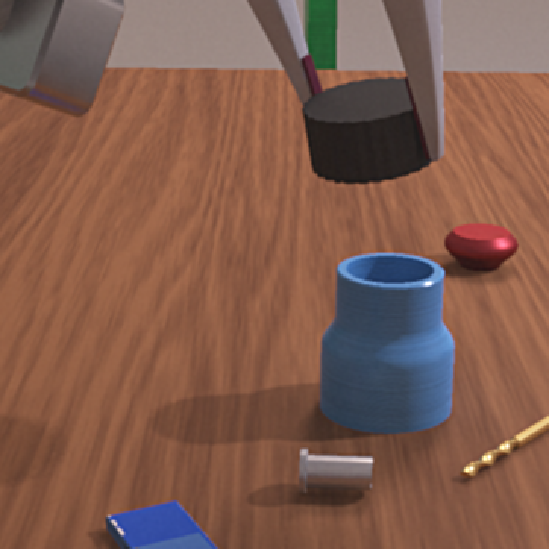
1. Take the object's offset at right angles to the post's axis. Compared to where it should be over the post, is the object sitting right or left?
left

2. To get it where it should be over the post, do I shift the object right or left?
right

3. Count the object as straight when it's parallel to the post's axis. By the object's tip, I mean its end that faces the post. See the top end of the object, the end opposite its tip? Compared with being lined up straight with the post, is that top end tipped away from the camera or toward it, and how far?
Toward the camera, 7 degrees.

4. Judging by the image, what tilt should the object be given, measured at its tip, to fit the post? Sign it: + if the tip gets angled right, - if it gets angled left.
-9°

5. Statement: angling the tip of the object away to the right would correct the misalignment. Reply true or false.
false

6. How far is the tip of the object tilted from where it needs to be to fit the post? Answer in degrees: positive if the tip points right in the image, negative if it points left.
+9°

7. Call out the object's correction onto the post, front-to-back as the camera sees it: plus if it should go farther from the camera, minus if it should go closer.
+8.8 mm

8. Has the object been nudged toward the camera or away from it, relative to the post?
Toward it
